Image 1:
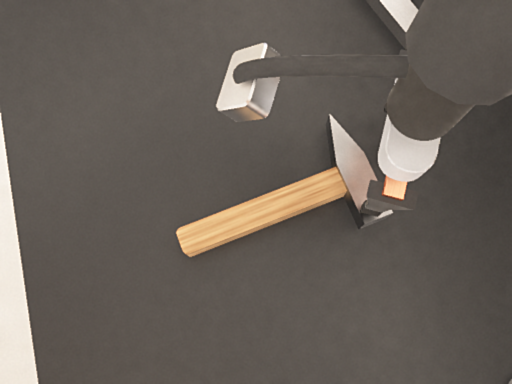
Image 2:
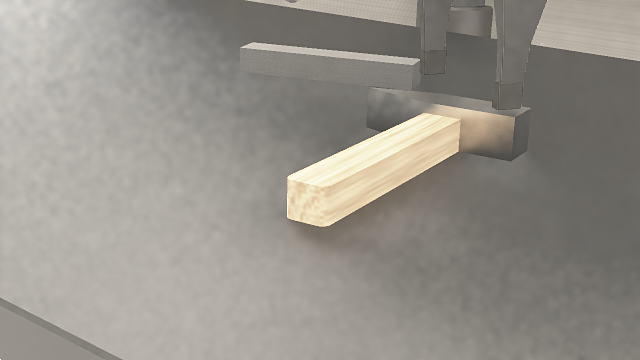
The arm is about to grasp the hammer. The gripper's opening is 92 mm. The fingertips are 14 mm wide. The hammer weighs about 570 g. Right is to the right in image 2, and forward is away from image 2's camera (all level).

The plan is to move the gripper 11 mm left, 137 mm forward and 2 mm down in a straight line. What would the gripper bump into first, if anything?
Nothing
